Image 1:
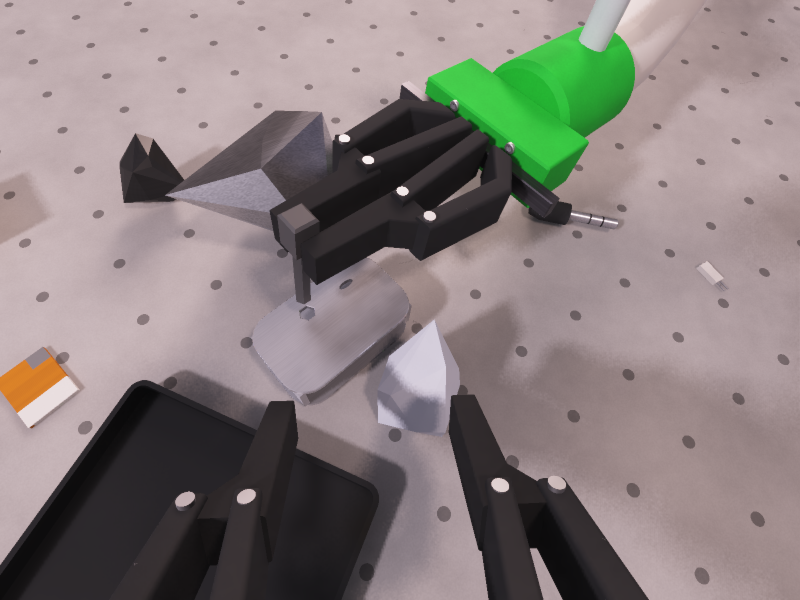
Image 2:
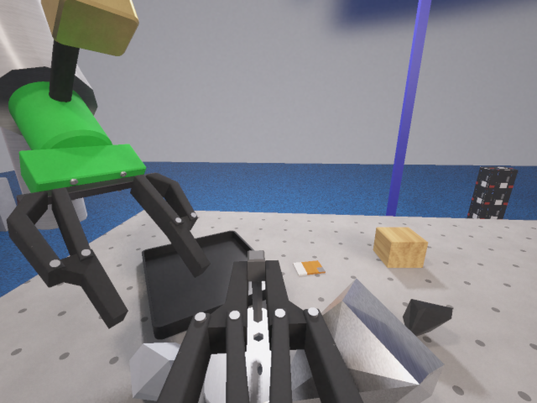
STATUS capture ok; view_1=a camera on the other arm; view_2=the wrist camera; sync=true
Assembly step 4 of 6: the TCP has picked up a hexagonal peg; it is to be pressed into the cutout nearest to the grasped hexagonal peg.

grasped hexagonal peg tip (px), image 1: [303, 297]
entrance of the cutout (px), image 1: [307, 312]
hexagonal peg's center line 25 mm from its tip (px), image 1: [301, 264]
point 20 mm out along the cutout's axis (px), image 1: [301, 293]
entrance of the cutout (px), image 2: [258, 336]
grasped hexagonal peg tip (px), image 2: [257, 318]
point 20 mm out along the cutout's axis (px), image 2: [257, 313]
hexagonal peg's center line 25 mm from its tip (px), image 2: [257, 291]
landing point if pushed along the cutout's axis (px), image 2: [258, 336]
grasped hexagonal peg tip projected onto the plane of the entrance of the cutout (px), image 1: [307, 312]
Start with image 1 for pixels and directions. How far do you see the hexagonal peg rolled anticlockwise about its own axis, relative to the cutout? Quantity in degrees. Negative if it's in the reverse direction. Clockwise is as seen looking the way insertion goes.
-1
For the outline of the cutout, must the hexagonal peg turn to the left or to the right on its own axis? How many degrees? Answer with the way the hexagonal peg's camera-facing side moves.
1 deg right
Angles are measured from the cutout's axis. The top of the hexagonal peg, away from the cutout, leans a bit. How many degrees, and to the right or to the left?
7° to the right
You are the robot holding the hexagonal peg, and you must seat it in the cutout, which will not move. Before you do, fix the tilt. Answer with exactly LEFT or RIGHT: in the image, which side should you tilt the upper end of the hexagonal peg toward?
LEFT
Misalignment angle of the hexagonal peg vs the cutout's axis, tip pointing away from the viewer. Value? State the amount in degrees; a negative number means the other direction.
-2
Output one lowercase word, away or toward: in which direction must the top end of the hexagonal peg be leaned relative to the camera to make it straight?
toward
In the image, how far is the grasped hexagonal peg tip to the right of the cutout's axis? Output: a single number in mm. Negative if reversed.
0.2
